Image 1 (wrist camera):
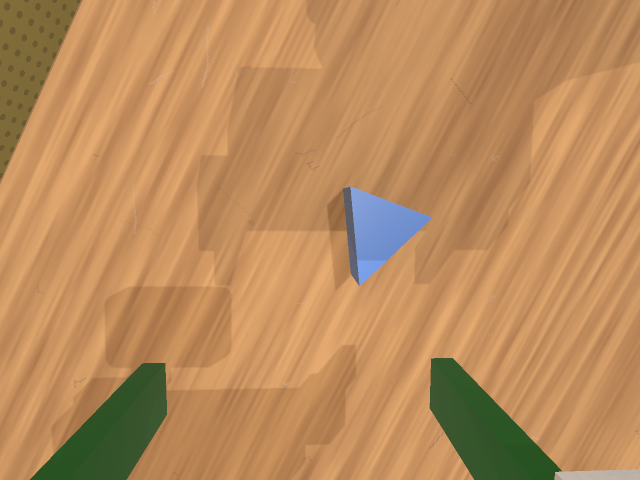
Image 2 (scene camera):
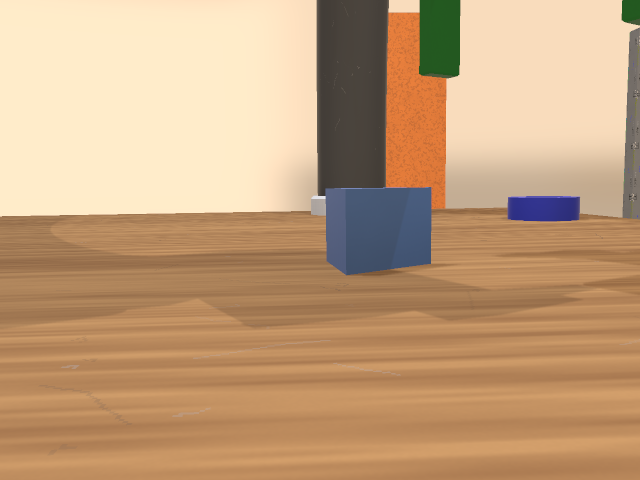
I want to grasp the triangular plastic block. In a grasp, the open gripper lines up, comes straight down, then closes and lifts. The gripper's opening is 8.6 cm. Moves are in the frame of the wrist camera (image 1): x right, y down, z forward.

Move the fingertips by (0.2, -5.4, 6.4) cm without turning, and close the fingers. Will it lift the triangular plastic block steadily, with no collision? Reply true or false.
false

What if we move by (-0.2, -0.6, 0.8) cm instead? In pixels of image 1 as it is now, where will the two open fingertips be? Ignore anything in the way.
(171, 360) and (418, 356)

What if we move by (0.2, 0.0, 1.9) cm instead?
(191, 369) and (421, 365)

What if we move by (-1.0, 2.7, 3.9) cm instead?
(178, 419) and (382, 414)

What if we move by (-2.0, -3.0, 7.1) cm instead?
(180, 274) and (352, 273)

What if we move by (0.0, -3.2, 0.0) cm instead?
(167, 288) and (429, 286)

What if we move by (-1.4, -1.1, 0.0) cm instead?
(123, 354) and (386, 350)
